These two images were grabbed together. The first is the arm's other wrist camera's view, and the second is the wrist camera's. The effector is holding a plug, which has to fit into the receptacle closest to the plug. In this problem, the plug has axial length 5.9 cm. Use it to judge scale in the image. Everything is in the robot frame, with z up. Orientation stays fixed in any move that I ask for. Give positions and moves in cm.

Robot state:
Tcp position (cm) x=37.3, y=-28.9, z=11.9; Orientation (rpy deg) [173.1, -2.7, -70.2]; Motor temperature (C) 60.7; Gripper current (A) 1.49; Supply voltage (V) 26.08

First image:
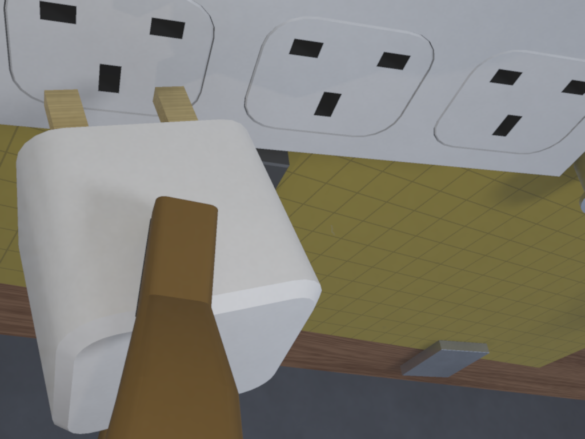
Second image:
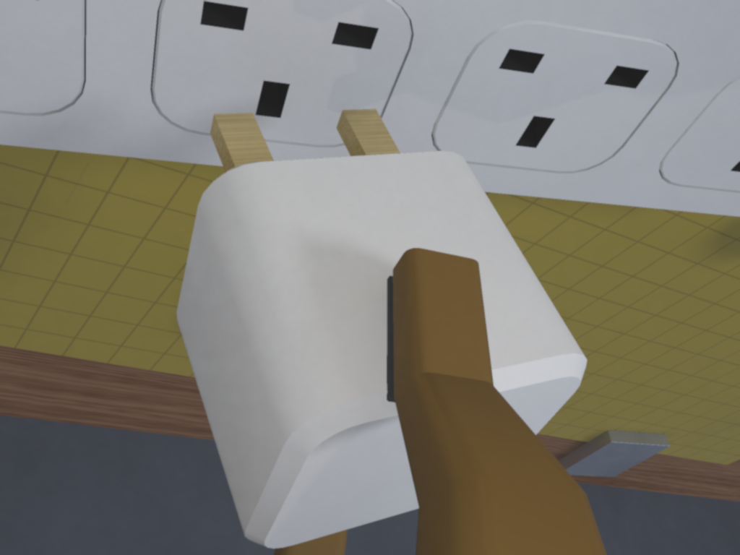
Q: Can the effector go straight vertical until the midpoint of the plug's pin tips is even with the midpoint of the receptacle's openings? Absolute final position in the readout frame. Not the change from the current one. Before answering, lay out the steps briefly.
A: Now at x=37.3, y=-28.9, z=11.9
Move by x=0.0, y=0.0, z=-1.5
x: 37.3 + 0.0 = 37.3
y: -28.9 + 0.0 = -28.9
z: 11.9 - 1.5 = 10.4
Answer: x=37.3, y=-28.9, z=10.4

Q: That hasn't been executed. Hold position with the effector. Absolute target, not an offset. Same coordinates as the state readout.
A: x=37.3, y=-28.9, z=11.9
